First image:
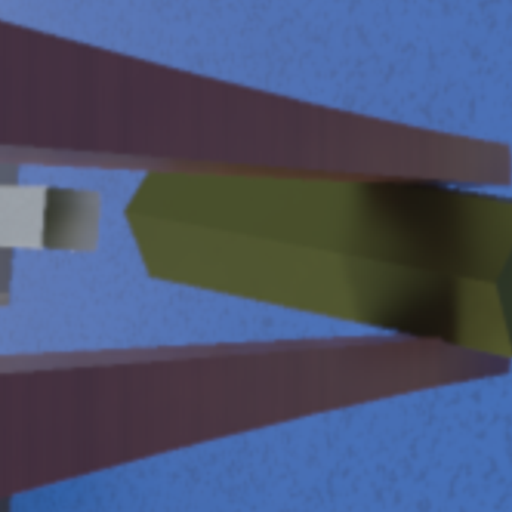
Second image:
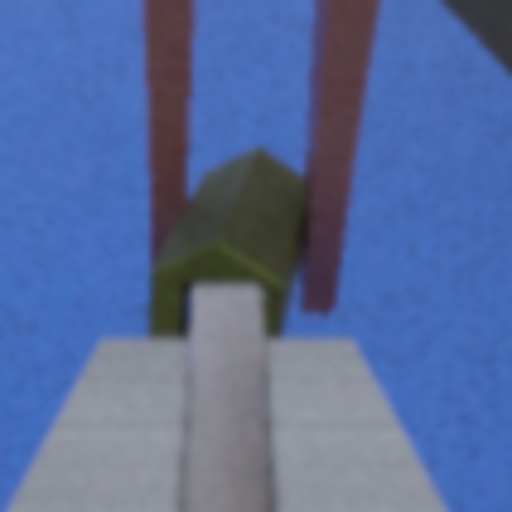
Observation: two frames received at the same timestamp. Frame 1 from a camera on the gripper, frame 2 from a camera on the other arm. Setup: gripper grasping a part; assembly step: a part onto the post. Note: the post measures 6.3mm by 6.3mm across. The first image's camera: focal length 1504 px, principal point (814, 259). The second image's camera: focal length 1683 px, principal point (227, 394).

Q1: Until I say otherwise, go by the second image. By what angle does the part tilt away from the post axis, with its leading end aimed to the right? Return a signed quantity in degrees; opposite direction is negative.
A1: -6
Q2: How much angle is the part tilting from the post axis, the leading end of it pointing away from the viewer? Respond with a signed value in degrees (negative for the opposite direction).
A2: -2
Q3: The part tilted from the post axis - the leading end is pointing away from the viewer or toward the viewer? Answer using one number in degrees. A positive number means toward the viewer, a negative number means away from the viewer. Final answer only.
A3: 2
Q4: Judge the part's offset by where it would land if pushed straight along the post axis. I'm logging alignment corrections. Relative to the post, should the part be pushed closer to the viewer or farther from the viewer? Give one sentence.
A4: It should be pushed closer to the viewer.
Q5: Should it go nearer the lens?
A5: Yes
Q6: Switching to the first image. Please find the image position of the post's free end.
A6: (71, 219)
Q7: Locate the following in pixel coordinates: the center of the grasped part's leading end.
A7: (185, 212)
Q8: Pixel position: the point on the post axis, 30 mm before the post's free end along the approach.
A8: (277, 228)
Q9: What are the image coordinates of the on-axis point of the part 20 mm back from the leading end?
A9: (331, 240)
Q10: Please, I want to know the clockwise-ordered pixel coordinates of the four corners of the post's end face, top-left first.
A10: (45, 186), (101, 191), (97, 251), (41, 248)
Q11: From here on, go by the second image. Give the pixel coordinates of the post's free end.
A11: (227, 318)
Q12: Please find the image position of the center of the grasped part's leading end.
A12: (213, 316)
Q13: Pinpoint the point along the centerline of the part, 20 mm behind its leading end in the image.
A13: (234, 262)
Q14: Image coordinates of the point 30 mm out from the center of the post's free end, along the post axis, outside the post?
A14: (227, 224)
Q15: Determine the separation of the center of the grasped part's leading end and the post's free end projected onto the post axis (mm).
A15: 12
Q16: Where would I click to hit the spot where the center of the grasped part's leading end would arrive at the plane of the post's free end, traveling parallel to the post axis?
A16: (212, 360)
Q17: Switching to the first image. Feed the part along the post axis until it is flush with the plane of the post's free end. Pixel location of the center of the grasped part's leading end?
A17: (107, 209)
